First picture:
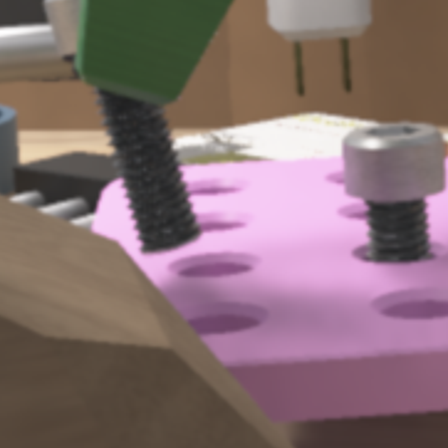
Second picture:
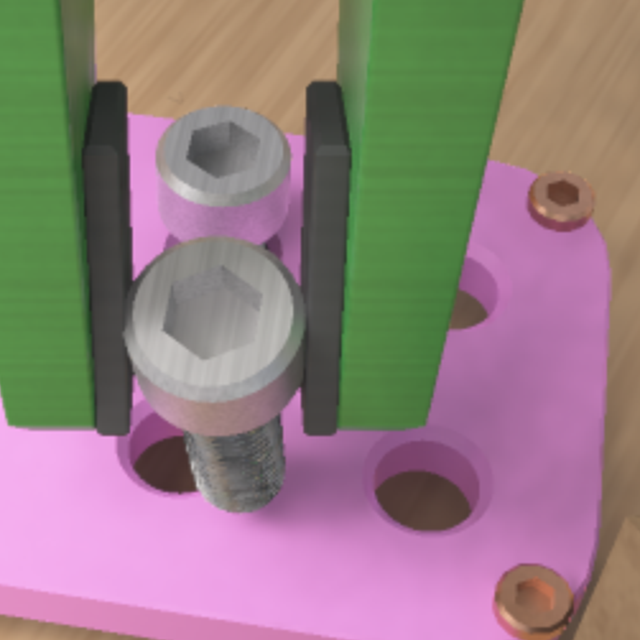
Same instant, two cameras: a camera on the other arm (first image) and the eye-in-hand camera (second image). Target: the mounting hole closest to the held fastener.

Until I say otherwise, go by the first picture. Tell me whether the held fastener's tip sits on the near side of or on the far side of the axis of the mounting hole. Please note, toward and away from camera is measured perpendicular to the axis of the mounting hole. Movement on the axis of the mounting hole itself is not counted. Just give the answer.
Near side

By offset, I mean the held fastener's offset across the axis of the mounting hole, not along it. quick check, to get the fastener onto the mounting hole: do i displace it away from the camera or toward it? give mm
away from the camera, 6.1 mm

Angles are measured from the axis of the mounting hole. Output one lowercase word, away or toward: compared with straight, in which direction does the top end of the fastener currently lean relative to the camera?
away

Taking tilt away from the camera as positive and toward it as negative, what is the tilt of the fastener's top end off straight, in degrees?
+2°

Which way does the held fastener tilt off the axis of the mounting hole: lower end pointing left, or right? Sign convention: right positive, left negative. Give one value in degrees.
12

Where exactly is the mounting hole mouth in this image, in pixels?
(214, 264)

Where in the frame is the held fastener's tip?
(171, 244)

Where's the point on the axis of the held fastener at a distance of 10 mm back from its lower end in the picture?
(147, 163)

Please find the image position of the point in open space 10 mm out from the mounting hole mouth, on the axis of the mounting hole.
(208, 183)

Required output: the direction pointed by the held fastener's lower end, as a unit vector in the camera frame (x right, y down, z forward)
[0.28, 0.96, 0.06]

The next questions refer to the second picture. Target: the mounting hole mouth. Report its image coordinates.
(180, 442)

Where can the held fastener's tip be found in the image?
(240, 471)

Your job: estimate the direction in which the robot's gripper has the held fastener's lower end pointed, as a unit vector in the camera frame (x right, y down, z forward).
[0.07, 0.37, 0.92]

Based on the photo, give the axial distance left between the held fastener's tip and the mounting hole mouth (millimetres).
4.3

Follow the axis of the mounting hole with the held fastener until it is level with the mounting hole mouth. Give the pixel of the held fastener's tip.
(239, 497)

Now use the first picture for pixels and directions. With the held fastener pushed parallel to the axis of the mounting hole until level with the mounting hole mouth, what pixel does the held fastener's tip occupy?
(174, 280)
